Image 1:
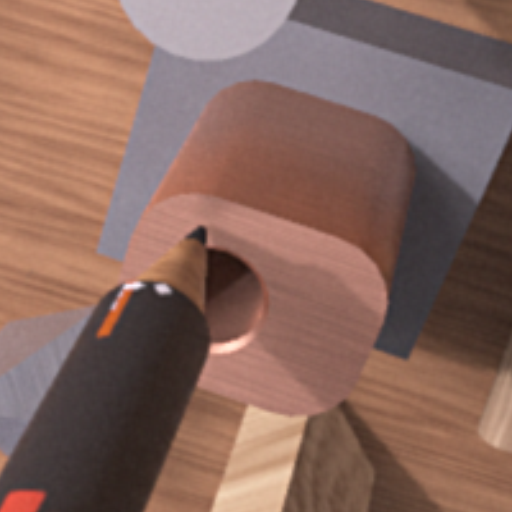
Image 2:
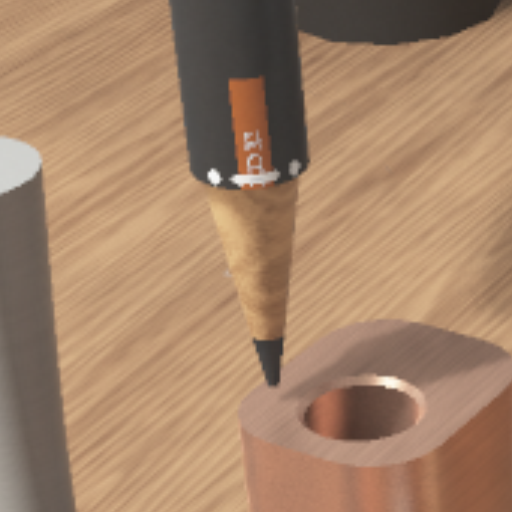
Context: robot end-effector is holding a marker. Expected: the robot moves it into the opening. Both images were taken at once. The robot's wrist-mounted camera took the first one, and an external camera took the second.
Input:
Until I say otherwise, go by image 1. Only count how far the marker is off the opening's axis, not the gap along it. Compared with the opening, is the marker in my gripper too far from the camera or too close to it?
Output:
It's too close to the camera.
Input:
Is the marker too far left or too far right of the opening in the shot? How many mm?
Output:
Left, 5.7 mm
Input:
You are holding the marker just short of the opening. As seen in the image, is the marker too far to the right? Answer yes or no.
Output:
No
